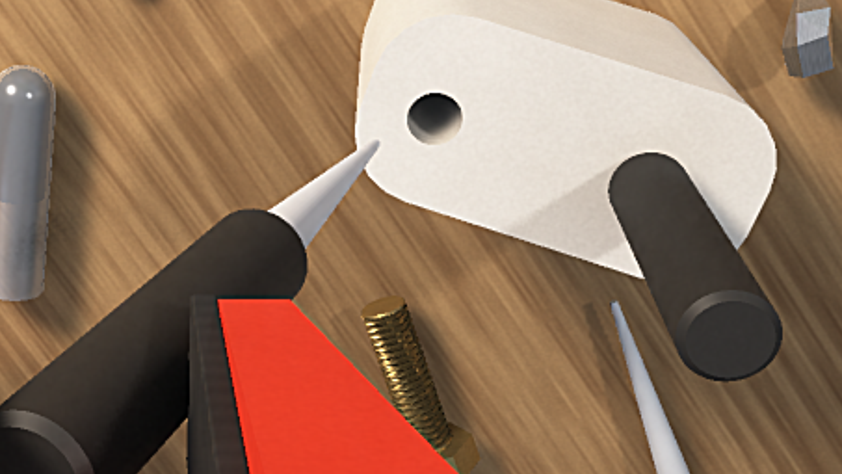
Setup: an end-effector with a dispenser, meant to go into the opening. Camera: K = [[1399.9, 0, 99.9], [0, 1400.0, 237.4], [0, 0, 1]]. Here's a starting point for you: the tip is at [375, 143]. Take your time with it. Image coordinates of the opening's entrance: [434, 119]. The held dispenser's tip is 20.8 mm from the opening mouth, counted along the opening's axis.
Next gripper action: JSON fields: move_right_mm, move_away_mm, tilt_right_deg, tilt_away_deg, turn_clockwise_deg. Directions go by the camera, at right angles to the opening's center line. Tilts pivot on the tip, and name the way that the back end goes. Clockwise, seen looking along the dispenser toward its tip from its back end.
{"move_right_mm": 9.1, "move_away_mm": 2.6, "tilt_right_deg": 14, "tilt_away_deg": 3, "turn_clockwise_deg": 0}
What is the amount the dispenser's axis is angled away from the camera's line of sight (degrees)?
20 degrees
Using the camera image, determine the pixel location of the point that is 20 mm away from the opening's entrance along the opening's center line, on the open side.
[438, 155]
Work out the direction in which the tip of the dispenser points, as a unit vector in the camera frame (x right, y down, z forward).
[0.42, -0.30, 0.86]
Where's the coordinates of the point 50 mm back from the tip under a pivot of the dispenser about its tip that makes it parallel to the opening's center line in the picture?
[372, 268]
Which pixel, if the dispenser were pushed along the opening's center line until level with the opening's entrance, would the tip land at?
[376, 107]
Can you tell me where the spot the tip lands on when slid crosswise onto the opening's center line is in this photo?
[439, 157]
